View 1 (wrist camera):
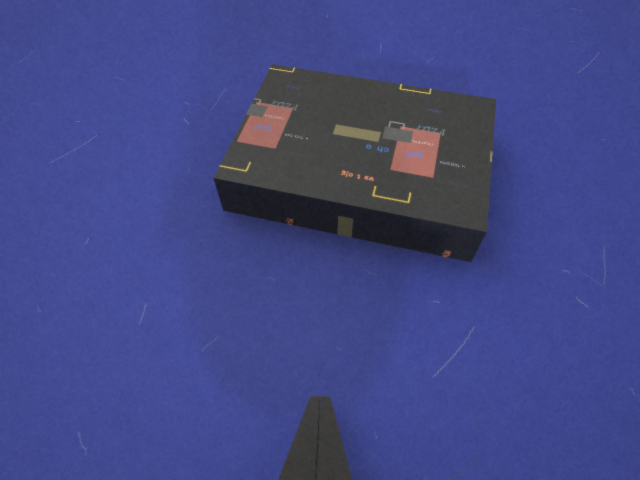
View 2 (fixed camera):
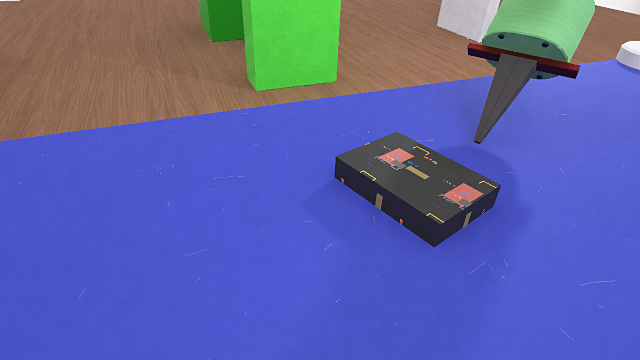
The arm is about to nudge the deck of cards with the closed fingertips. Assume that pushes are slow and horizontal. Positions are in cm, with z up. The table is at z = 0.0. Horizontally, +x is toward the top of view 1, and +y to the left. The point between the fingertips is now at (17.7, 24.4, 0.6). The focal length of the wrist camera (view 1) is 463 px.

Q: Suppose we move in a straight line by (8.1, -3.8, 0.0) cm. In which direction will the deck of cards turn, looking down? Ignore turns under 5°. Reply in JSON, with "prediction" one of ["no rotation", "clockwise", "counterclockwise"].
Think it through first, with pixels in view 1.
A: The push goes from (320, 401) to (423, 176).
In view 1, it goes mostly up.
The center of mass is at (362, 153). Projected to the push's height, it's at (361, 159).
The push's line passes right of the center of mass.
Pushing up, right of the center of mass, turns it counterclockwise.
Answer: {"prediction": "counterclockwise"}
